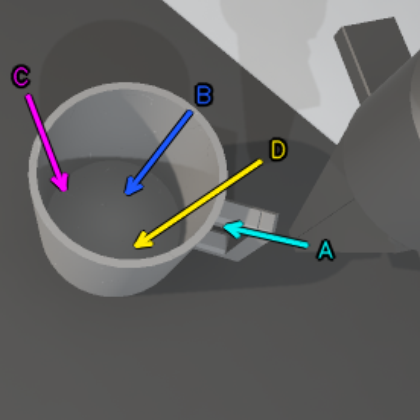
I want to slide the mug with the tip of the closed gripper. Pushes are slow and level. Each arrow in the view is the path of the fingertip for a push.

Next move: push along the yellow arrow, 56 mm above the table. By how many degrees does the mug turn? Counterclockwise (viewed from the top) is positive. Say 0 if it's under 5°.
-22
